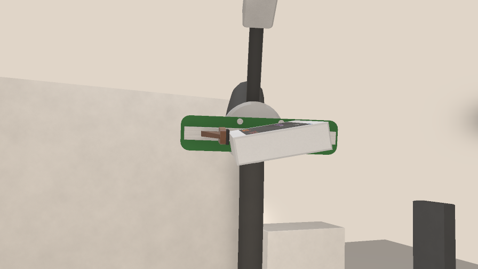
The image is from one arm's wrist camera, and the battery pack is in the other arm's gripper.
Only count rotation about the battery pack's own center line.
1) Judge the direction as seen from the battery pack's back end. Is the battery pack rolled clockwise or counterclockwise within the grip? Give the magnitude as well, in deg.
11 degrees clockwise
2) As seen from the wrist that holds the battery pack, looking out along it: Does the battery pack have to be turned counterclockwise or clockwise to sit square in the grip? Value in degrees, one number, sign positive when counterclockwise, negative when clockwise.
+11
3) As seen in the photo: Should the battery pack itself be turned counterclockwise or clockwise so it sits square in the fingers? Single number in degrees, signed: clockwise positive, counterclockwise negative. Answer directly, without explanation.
+11
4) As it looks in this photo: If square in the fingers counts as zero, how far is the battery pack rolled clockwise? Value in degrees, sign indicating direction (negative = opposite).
-11
